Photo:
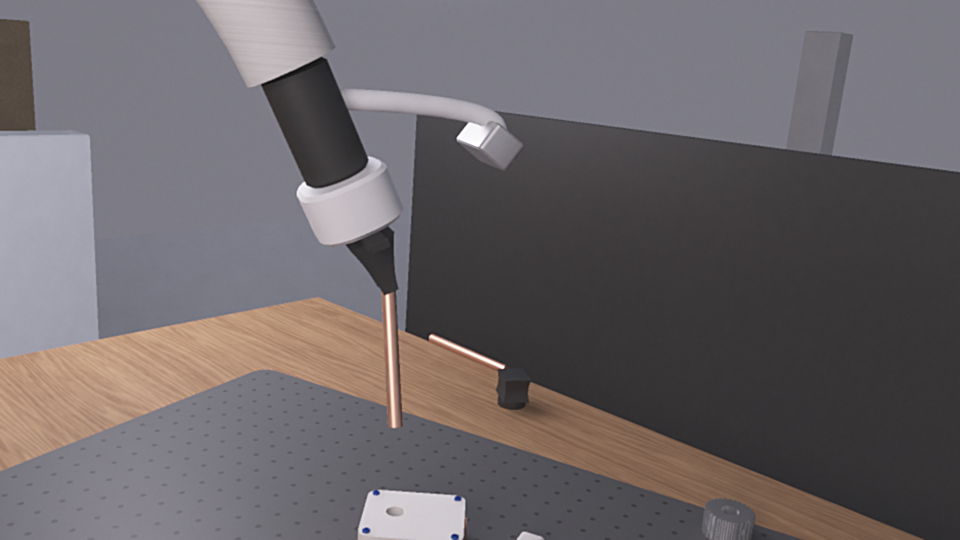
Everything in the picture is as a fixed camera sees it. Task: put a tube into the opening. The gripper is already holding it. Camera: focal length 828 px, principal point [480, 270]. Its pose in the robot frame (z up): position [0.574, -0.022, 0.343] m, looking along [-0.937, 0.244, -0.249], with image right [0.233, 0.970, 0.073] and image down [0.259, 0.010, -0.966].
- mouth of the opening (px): [395, 511]
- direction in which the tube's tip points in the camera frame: [0.06, 0.99, -0.09]
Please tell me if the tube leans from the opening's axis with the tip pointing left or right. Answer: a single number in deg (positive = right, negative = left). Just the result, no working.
+6
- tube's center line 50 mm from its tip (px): [391, 352]
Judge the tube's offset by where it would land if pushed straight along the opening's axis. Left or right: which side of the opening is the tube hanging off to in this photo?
left
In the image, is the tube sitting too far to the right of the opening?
No
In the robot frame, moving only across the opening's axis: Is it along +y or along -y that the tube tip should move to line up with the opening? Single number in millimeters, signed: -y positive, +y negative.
-3.1
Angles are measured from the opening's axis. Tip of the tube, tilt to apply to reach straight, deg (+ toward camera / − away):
-20°
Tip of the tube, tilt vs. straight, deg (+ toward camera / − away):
20°
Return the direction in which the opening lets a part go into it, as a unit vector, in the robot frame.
[0.00, 0.00, -1.00]
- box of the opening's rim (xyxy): [386, 506, 404, 516]
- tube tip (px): [395, 426]
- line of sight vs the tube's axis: 85°
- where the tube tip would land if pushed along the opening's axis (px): [391, 511]
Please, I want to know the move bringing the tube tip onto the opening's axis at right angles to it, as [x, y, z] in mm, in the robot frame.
[-0.1, 3.1, 0.0]
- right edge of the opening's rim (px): [404, 511]
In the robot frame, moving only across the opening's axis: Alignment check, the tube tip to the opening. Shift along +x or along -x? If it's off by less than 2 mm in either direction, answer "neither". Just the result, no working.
neither
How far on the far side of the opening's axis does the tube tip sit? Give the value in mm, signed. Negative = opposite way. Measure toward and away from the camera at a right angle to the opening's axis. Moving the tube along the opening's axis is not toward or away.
-0.6
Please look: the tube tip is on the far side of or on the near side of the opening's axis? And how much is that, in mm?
near side, 0.6 mm
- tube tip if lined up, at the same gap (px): [400, 426]
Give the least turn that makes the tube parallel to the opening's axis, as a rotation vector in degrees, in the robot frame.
[-3, 21, 0]
